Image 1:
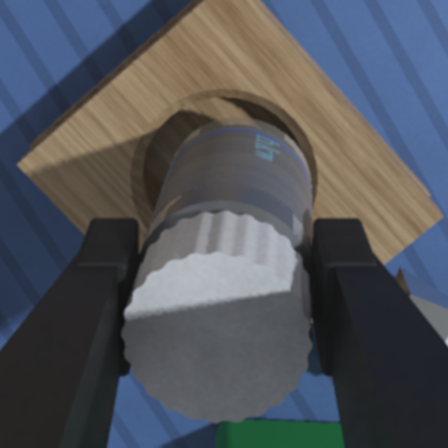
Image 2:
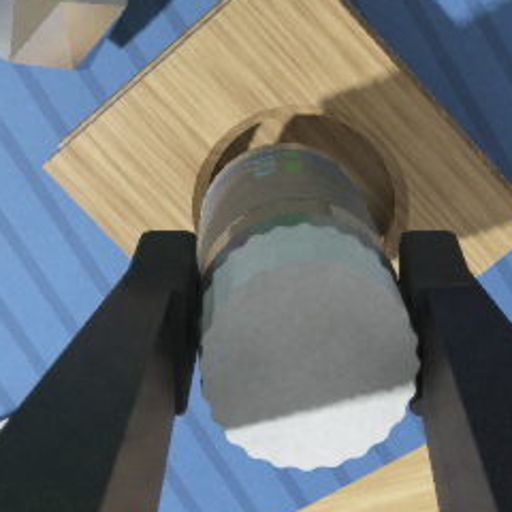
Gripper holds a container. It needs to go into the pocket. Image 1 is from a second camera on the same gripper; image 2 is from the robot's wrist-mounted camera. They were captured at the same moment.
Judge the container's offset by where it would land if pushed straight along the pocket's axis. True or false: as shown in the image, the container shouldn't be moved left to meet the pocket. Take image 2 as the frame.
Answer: True
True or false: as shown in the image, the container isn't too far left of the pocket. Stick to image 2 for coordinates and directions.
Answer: False
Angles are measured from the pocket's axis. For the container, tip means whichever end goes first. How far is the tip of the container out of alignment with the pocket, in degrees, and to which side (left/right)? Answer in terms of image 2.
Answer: 4 degrees, left
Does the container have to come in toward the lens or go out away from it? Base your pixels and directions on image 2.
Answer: in
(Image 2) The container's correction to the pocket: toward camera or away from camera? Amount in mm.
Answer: Toward camera, 0.7 mm.
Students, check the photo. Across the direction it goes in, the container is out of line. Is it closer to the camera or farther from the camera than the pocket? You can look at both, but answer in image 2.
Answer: Farther
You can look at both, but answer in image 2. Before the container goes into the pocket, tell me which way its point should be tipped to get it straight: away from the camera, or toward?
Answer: Toward
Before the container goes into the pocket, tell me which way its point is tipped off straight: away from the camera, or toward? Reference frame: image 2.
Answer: Away
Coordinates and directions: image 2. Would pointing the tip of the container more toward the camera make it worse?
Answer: No
